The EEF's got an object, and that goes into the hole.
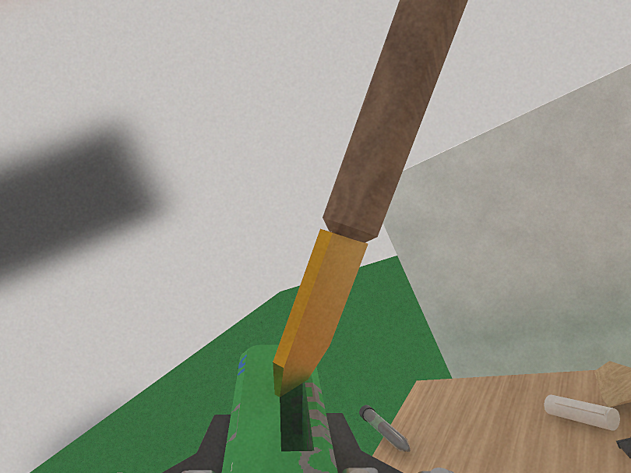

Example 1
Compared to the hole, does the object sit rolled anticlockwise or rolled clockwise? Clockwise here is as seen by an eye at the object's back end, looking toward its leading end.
Clockwise

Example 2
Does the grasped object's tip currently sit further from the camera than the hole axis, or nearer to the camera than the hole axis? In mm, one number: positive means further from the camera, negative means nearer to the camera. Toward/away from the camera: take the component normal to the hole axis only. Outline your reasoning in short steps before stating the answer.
Leading end at [292, 386], hole at [293, 401]
Gap along the axis ≈ 2.3 mm
Pushed straight in, it lands at [292, 395]
Its miss has a component of 5.9 px further from the camera
Scale that way ≈ 2.78 px/mm
Offset = 5.9 / 2.78 = 2.1 mm
Answer: 2.1

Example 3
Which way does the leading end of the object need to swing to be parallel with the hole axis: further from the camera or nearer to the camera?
Further

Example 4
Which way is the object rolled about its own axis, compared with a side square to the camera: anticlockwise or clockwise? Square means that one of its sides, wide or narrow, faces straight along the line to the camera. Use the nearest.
Clockwise

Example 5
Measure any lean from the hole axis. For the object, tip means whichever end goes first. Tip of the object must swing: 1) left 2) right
2

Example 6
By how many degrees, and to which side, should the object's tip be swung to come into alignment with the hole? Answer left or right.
19 degrees, right
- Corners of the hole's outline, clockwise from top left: [278, 366], [302, 366], [314, 450], [281, 451]
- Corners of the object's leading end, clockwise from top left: [274, 394], [303, 377], [307, 379], [279, 397]
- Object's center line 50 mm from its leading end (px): [377, 156]
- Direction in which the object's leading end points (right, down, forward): [-0.32, 0.93, 0.17]
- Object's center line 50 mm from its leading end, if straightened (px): [292, 138]
